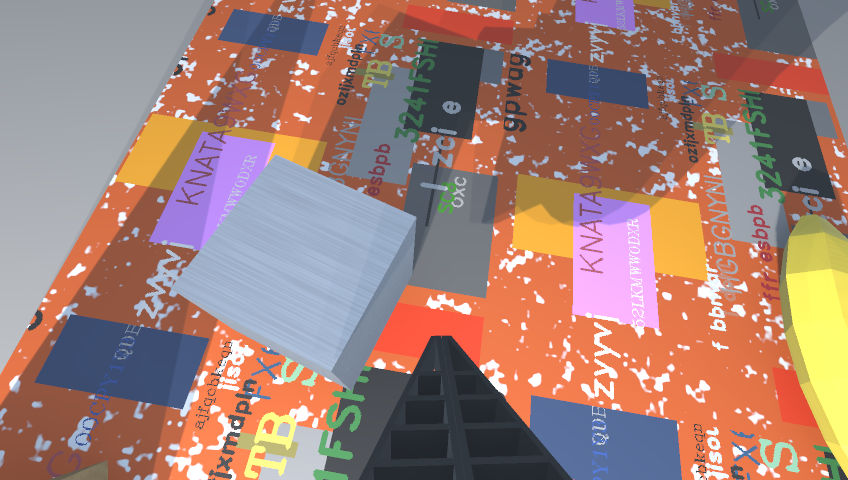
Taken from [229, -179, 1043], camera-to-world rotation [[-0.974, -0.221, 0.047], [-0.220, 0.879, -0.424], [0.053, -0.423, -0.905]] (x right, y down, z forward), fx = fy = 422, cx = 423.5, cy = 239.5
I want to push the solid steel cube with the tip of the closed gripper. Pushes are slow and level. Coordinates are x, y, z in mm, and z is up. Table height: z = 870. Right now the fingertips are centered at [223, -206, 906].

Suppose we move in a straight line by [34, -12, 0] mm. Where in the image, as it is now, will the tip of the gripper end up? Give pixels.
[347, 293]

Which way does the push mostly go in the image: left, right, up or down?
left

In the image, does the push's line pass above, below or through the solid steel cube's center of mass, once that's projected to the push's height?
Through it

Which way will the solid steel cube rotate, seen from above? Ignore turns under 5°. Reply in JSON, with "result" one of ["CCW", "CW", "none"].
{"result": "none"}

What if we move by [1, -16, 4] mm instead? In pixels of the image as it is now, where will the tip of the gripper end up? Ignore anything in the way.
[446, 301]

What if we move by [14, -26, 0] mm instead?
[416, 269]

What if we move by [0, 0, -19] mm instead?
[435, 361]

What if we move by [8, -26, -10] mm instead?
[431, 281]
